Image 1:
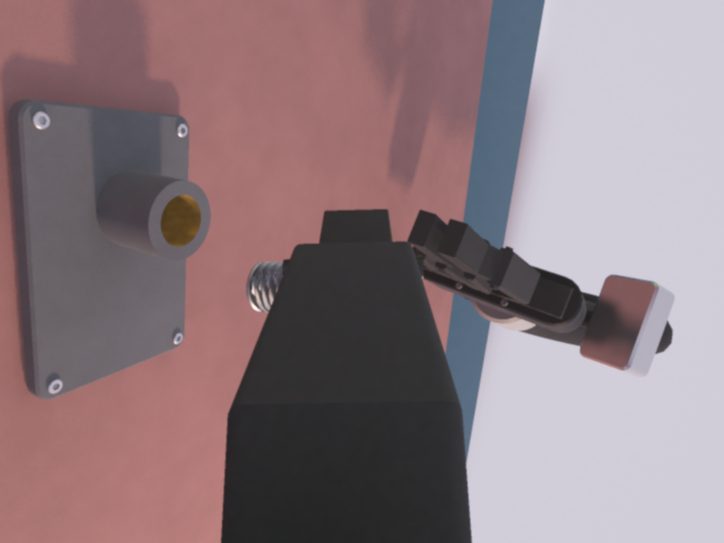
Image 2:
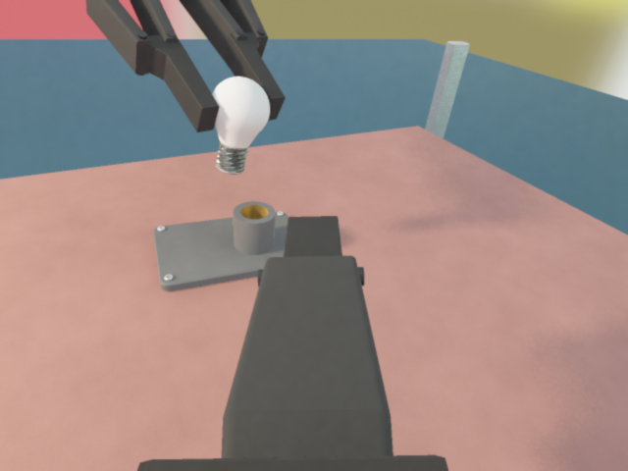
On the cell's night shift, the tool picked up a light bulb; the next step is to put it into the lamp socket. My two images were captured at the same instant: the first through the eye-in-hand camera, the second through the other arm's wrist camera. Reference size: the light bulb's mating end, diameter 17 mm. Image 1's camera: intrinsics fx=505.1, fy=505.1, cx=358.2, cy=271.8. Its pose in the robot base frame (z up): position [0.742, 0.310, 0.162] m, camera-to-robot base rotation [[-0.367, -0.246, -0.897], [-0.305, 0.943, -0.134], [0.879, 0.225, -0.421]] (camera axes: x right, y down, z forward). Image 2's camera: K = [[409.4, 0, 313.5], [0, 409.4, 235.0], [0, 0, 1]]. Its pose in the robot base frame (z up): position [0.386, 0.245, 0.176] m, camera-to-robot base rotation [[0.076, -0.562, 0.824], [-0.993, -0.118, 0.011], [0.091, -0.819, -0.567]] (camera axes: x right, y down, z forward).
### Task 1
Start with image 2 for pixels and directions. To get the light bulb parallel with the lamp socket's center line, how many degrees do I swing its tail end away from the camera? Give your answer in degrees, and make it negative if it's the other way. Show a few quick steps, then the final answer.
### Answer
If it were straight, the light bulb would be seen about 64° from end-on
It's seen about 65° from end-on
Its tail end leans 65 - 64 = 1° further from the camera, so its leading end points nearer to the camera
=> -1
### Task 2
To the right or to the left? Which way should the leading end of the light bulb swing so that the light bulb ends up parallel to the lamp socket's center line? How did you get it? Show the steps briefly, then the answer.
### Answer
Leading end at (230, 168)
50 mm back along its center line: (244, 83)
If it were straight, that would be at (227, 81)
The difference has a component of 16.7 px to the right
At about 1.93 px/mm, that's 16.7 / 1.93 = 8.7 mm
Its tail end leans asin(8.7 / 50) = 10° that way, so its leading end points to the left
=> right
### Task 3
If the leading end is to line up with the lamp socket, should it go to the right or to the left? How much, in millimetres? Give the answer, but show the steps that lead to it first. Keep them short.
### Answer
Leading end at (230, 168), lamp socket at (254, 212)
Gap along the axis ≈ 33.8 mm
Pushed straight in, it lands at (231, 216)
Its miss has a component of 23.0 px to the left
Scale that way ≈ 1.56 px/mm
Offset = 23.0 / 1.56 = 14.7 mm
=> 14.7 mm right
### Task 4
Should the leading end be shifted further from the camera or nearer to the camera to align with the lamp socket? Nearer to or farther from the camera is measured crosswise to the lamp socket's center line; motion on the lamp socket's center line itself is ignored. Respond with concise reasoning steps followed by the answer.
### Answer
Image 2: leading end at (230, 168), lamp socket at (254, 212)
Image 1: leading end at (261, 286), lamp socket at (181, 221)
Let g be the gap along the axis, d the offset away from image 2's camera, and s the offset to the right in image 2
s ≈ -14.8 mm
In image 2 it looks 25.6 mm out along the axis: 0.85 g + 0.53 d + 0.02 s = 25.6
In image 1 it looks 28.4 mm out along the axis: 0.71 g - 0.7 d - 0.04 s = 28.4
Solving: g = 33.8 mm, d = -5.4 mm
=> further
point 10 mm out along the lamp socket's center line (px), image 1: (203, 226)
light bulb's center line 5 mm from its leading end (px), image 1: (273, 287)
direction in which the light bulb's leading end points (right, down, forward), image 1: [-0.90, -0.05, 0.44]
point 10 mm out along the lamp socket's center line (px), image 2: (254, 198)
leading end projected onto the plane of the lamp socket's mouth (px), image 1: (185, 263)
